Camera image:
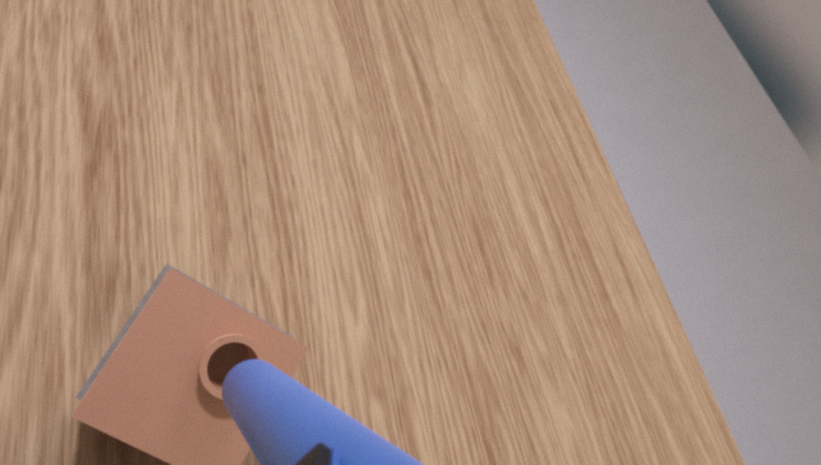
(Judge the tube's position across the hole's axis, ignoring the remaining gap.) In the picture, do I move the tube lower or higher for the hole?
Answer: Move it higher in the picture.

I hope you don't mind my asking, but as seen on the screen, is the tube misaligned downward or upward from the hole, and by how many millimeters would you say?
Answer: Downward, 0.9 mm

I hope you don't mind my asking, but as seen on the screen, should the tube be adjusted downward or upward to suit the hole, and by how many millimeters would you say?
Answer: Upward, 0.9 mm
